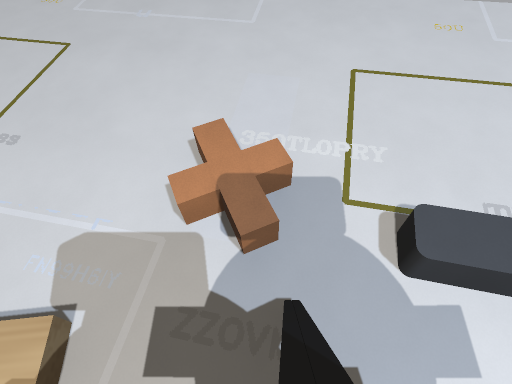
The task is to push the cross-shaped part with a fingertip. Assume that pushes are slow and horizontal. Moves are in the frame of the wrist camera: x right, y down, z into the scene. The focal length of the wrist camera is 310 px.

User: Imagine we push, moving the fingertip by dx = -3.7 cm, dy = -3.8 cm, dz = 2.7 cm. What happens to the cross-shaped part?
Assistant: It slides, and turns clockwise by about 25° (seen from above).
